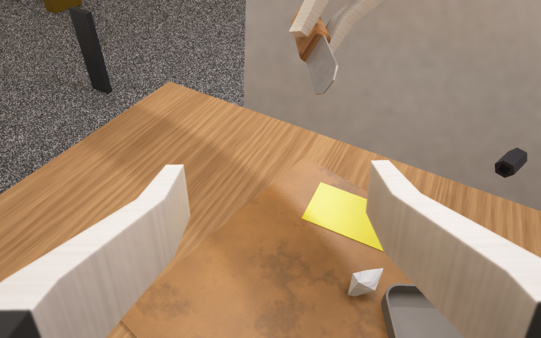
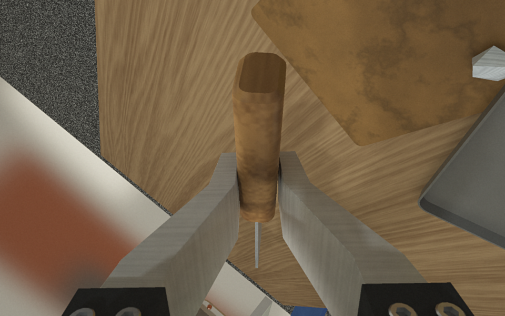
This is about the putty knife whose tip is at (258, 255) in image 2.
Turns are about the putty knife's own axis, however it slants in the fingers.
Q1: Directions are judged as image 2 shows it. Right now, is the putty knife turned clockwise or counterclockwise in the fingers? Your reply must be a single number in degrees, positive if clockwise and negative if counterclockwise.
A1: +7

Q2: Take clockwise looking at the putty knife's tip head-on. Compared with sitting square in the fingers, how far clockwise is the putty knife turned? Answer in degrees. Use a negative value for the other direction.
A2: -7

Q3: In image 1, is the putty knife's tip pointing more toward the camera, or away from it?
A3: Toward

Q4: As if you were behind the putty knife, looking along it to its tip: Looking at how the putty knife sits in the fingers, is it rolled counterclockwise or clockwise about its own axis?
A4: Clockwise

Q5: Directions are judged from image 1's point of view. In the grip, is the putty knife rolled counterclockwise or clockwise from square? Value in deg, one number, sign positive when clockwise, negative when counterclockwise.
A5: -7
